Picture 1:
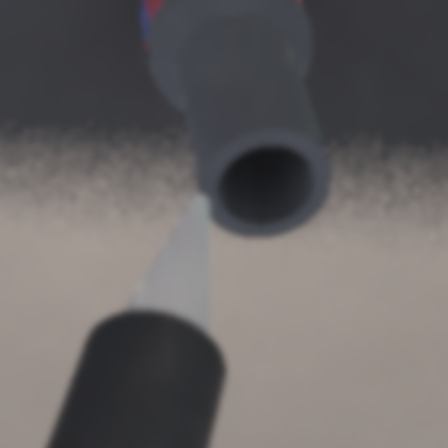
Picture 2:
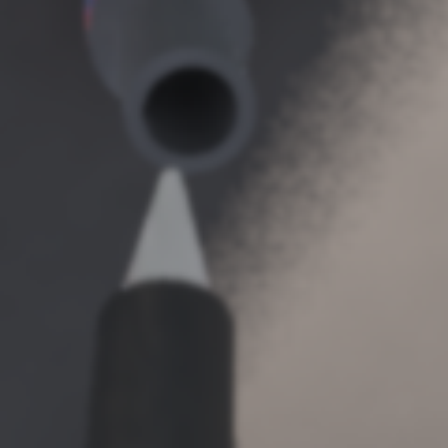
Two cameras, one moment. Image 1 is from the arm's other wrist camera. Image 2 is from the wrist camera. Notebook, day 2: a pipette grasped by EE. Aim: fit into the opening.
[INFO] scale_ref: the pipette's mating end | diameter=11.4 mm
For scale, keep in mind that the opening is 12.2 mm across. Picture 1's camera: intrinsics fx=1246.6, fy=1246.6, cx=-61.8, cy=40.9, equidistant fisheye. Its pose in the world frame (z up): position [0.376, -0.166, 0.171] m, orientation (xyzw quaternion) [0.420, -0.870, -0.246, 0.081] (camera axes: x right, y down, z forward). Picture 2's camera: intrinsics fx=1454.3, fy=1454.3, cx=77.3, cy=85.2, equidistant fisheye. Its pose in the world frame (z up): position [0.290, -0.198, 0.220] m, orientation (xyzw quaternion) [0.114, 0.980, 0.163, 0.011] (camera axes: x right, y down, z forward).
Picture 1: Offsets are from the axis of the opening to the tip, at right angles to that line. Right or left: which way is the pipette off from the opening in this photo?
It's off to the left.

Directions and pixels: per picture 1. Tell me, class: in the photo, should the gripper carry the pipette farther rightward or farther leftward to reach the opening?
It should carry it farther rightward.

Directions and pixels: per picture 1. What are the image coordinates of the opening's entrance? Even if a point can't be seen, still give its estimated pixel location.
(266, 185)

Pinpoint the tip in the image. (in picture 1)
(200, 202)

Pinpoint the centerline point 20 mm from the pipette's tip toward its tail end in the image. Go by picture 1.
(169, 311)

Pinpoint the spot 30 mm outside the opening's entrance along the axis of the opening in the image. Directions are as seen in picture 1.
(307, 356)

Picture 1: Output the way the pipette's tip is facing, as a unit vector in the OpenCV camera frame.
[0.33, -0.50, 0.80]

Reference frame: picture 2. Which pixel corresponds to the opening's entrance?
(190, 111)

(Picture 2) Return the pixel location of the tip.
(171, 176)

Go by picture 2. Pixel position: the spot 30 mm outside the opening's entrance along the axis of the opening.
(215, 207)

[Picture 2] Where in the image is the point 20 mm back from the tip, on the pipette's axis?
(167, 280)

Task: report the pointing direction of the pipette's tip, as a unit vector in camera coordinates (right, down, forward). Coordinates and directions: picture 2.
[0.07, -0.55, 0.83]

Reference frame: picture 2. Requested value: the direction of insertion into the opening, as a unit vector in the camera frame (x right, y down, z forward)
[-0.02, -0.32, 0.95]

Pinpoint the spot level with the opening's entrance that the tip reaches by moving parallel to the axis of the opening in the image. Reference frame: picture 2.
(170, 171)

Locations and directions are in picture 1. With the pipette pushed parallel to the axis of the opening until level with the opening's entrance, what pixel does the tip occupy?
(198, 194)
